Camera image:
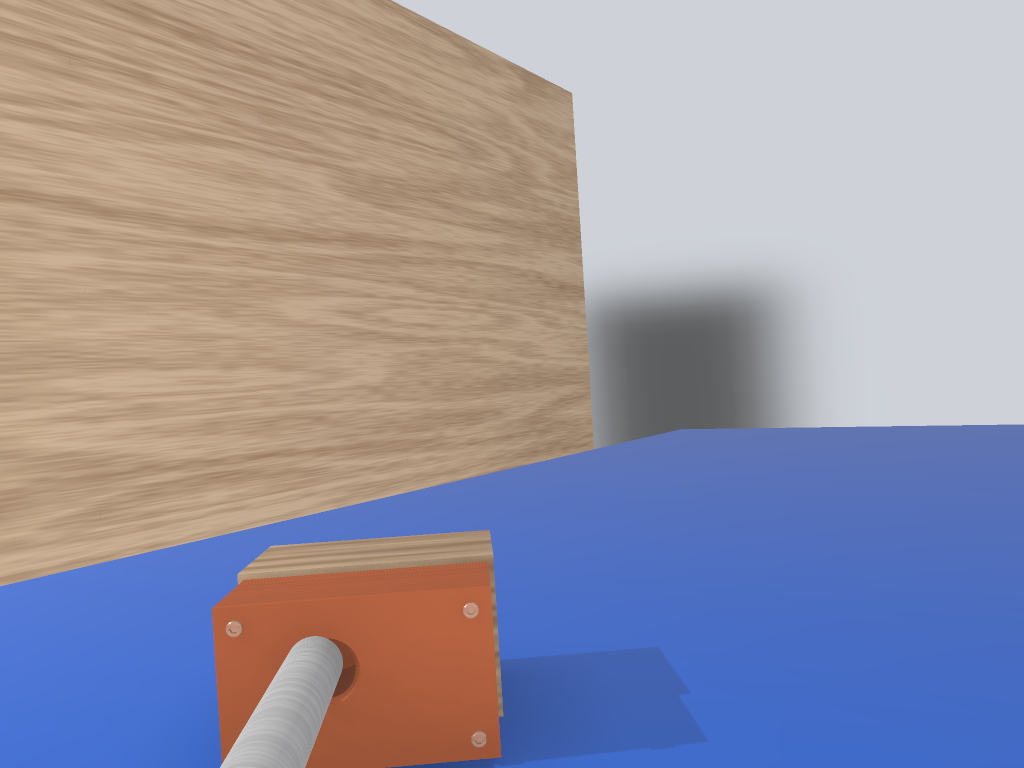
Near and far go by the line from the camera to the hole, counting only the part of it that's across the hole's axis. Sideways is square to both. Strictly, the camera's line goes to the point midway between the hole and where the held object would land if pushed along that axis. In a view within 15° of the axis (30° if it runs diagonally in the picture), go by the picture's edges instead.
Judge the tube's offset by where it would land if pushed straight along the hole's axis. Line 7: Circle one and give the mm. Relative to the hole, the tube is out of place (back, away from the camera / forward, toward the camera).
Forward, toward the camera, 1 mm
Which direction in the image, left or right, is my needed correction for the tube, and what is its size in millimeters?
Right, 4 mm
